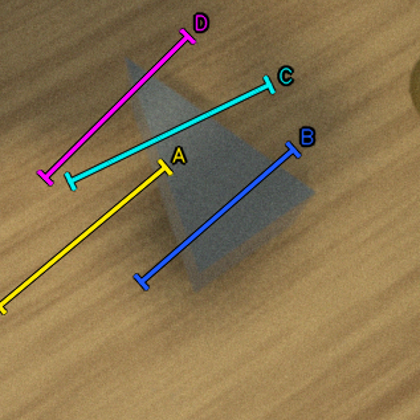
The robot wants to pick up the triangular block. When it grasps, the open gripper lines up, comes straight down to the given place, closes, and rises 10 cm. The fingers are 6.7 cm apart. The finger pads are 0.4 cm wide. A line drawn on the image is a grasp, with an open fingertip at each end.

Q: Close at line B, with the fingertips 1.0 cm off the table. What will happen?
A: It's held firmly, and lifts cleanly.
